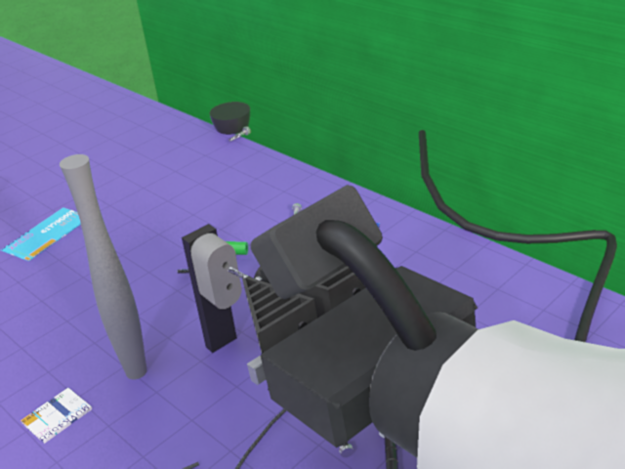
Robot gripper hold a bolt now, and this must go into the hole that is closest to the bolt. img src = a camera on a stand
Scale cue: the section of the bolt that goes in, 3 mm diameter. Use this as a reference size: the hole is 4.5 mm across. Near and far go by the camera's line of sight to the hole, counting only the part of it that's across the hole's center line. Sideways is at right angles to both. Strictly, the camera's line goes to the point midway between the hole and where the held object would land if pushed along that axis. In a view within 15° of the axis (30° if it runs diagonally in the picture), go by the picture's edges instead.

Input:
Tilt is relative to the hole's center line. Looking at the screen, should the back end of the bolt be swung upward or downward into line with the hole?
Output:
downward
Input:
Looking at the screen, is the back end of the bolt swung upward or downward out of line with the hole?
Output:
upward
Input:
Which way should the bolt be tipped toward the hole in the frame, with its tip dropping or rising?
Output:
rising
